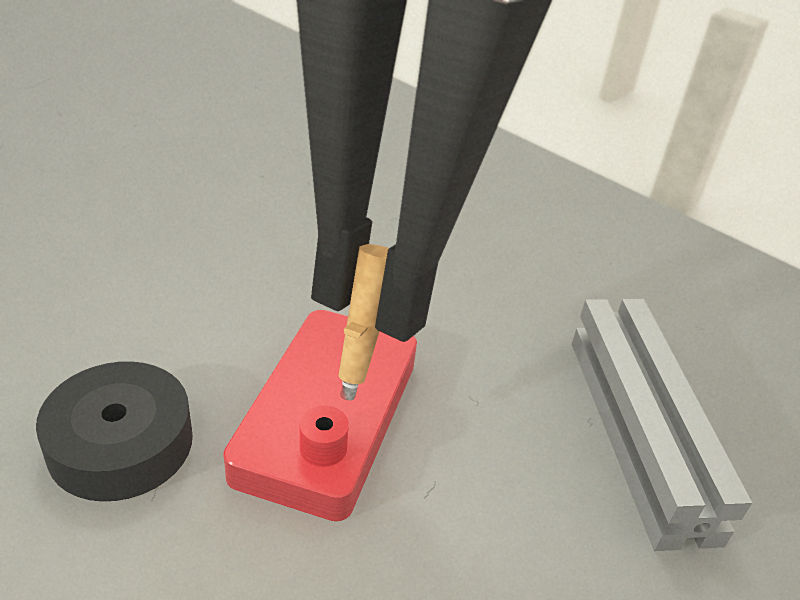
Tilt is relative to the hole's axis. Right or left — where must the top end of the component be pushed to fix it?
It must be pushed to the left.

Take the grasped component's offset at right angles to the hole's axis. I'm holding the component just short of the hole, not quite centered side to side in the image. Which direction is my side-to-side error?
Rightward.

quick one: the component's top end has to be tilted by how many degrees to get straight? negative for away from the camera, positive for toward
+20°

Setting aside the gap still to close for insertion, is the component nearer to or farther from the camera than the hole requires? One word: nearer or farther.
farther
